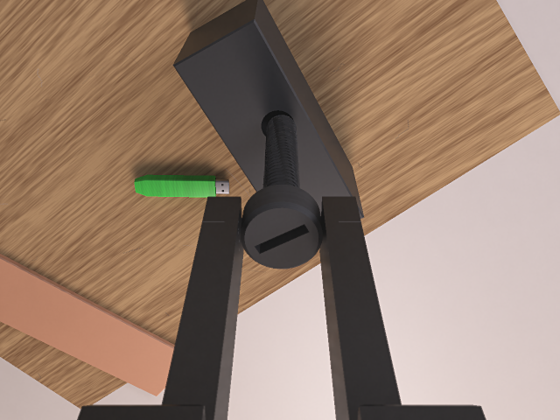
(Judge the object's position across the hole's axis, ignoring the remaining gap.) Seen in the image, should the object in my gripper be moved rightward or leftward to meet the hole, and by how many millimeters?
Leftward, 1.4 mm

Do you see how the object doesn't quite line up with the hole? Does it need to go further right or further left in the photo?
It needs to go further left.

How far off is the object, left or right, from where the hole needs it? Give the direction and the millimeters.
1.4 mm right
